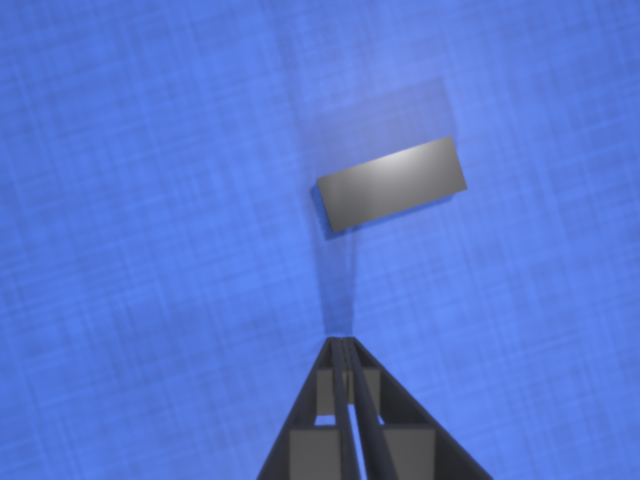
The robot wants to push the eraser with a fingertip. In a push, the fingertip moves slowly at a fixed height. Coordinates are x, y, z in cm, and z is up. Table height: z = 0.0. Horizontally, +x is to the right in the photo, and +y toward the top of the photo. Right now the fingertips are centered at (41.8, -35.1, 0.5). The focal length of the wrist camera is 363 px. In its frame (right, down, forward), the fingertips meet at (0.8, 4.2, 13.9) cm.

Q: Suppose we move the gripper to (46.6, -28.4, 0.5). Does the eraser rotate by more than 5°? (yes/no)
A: yes
